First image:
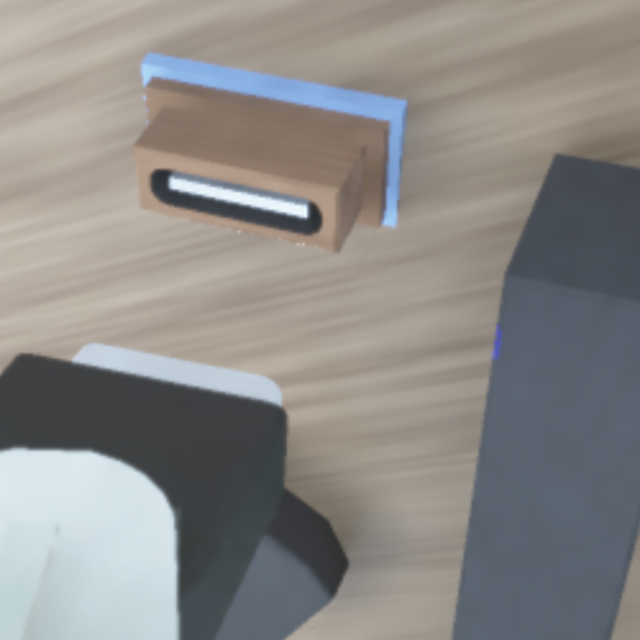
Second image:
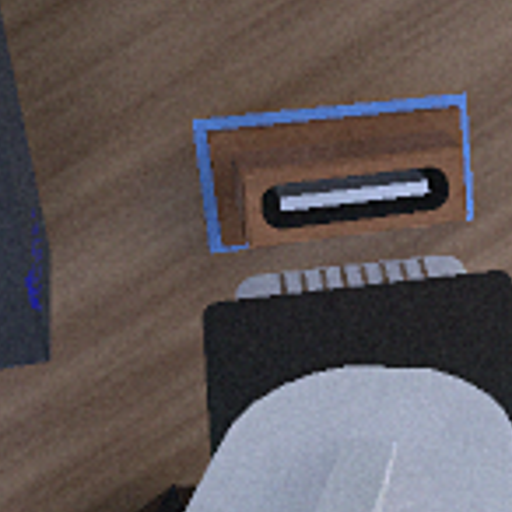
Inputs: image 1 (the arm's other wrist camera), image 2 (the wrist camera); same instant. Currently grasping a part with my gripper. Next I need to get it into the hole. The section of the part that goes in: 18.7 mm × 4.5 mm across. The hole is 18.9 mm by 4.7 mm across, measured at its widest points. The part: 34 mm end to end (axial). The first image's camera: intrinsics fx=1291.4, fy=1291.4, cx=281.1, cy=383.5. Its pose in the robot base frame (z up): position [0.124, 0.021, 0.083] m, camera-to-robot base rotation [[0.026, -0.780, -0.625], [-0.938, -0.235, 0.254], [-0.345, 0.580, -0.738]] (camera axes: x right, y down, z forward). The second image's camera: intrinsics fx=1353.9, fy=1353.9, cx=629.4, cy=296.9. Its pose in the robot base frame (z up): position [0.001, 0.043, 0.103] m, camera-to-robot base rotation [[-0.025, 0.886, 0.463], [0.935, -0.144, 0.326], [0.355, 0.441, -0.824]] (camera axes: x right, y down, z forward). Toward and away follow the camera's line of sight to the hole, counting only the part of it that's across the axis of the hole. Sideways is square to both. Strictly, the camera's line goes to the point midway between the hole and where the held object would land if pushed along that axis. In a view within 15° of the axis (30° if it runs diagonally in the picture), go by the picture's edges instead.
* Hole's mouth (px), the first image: (234, 201)
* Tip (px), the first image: (179, 379)
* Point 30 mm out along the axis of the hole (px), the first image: (105, 403)
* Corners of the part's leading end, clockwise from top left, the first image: (79, 338), (283, 378), (280, 421), (81, 380)
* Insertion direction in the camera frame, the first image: [0.35, -0.67, 0.66]
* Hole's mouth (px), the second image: (357, 197)
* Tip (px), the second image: (352, 286)
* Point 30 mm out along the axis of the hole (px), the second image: (423, 296)
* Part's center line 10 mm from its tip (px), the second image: (368, 355)
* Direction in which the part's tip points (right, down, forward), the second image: [-0.29, -0.54, 0.79]
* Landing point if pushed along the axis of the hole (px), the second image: (307, 204)
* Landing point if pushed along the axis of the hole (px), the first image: (279, 211)
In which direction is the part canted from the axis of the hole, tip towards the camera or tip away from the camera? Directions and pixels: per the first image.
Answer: Away
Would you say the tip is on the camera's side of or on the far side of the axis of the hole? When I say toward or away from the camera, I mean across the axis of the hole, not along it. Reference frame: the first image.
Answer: Camera's side
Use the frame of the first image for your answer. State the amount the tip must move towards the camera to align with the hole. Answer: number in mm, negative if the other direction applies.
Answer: -2
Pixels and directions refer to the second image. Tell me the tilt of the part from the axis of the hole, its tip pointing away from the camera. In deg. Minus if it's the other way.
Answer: -10.0
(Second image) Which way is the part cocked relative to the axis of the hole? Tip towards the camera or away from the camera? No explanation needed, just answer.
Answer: Towards
